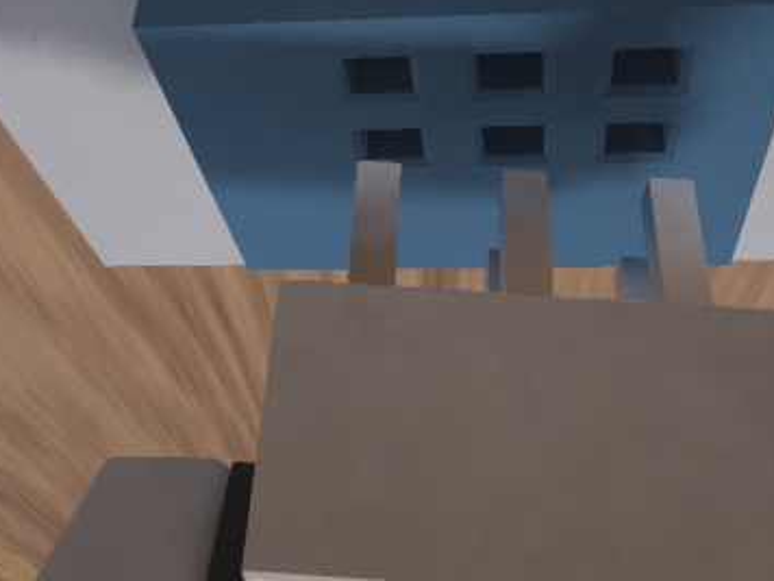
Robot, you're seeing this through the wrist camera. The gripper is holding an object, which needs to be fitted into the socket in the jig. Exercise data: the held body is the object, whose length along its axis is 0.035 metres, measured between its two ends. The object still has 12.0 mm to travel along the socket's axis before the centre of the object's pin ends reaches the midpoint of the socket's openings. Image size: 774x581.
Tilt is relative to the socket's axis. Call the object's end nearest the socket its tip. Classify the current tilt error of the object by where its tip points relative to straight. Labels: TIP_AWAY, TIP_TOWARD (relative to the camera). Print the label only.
TIP_AWAY

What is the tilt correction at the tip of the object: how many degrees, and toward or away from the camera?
7° toward the camera

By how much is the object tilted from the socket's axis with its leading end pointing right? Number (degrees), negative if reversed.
0

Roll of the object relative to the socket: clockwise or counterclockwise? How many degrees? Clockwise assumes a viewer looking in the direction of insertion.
8° clockwise

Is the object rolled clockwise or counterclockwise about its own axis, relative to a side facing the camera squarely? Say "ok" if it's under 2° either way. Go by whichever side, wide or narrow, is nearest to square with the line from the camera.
clockwise

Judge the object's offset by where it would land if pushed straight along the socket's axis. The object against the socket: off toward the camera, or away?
toward the camera

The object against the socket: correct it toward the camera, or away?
away

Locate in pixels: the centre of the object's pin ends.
(513, 223)

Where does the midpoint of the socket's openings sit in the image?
(512, 113)

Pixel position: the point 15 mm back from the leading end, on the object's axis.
(519, 383)

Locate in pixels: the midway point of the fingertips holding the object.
(520, 560)

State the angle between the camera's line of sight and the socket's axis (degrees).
57

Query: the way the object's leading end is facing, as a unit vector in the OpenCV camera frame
[0.06, -0.74, 0.67]

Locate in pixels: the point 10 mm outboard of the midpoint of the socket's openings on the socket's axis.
(515, 207)

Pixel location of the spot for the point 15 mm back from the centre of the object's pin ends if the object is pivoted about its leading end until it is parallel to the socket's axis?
(519, 392)

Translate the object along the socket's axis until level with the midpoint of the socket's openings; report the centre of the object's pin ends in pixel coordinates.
(509, 108)
